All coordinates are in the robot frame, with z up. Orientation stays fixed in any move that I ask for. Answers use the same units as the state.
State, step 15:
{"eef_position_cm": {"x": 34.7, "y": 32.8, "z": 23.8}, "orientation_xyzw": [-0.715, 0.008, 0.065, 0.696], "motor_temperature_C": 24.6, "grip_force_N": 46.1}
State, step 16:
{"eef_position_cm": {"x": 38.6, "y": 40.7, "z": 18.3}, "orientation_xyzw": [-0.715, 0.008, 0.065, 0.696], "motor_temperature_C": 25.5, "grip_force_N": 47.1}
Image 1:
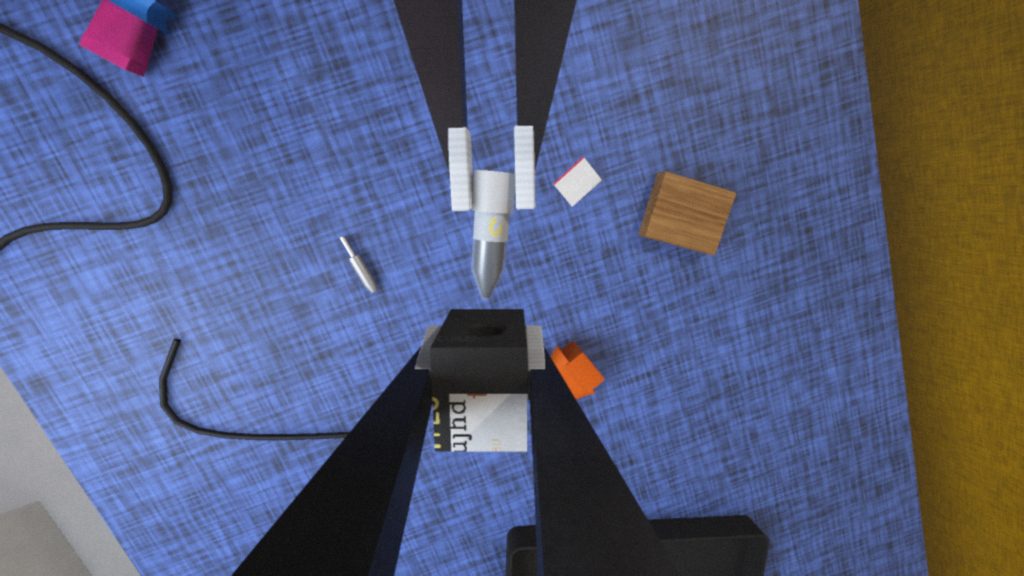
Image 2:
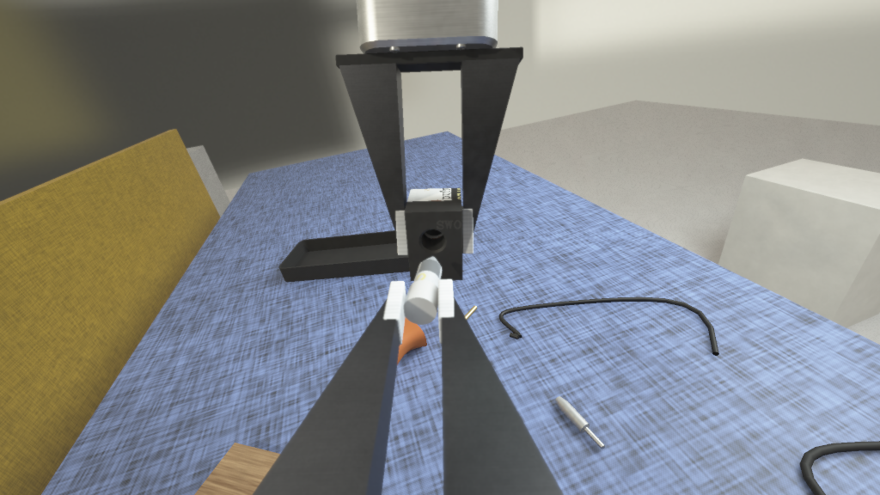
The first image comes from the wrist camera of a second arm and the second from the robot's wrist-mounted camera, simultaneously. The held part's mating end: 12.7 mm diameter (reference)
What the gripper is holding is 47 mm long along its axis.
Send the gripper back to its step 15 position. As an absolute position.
{"x": 34.7, "y": 32.8, "z": 23.8}
